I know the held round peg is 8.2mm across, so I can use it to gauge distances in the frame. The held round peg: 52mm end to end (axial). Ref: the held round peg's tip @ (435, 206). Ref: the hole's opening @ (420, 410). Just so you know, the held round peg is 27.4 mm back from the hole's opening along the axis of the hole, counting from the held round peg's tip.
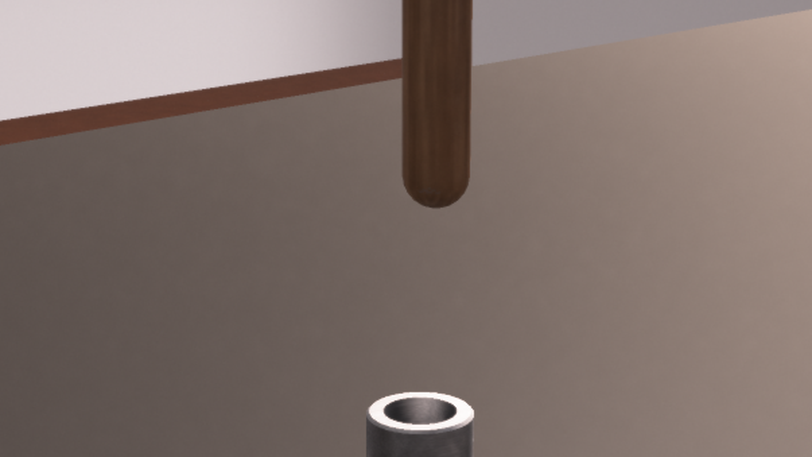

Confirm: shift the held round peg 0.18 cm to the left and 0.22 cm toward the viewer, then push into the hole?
Not yet. That move goes the wrong way. Move the held round peg 0.18 cm to the left and 0.22 cm away from the viewer. Then guide it straight in.
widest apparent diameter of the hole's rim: 74 px
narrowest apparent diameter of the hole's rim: 27 px
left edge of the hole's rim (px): (383, 410)
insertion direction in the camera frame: [-0.01, 0.94, 0.34]
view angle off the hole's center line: 68 deg
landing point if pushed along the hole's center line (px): (434, 417)
